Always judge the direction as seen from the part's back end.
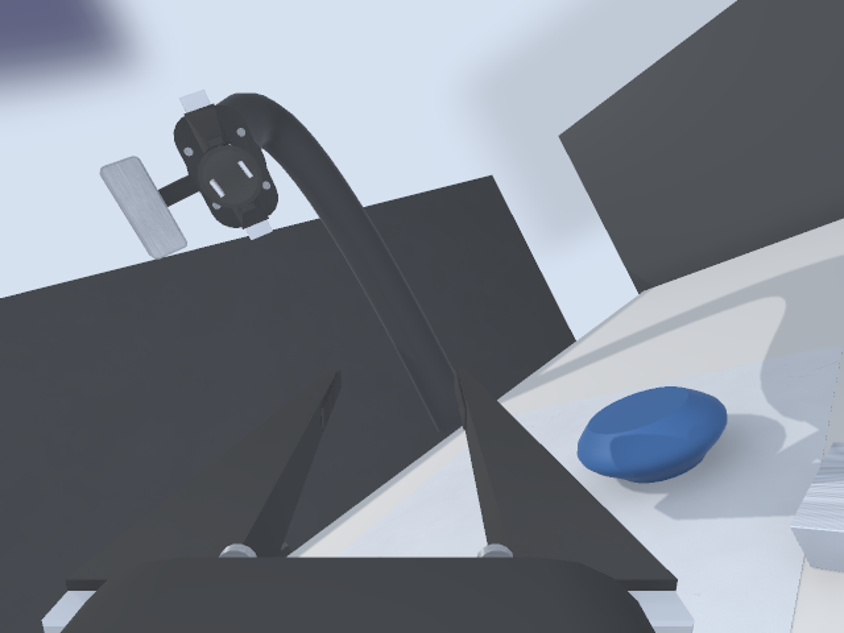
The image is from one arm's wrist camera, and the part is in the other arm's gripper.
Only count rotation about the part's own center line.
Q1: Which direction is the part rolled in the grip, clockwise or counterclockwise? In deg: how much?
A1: clockwise, 12 deg
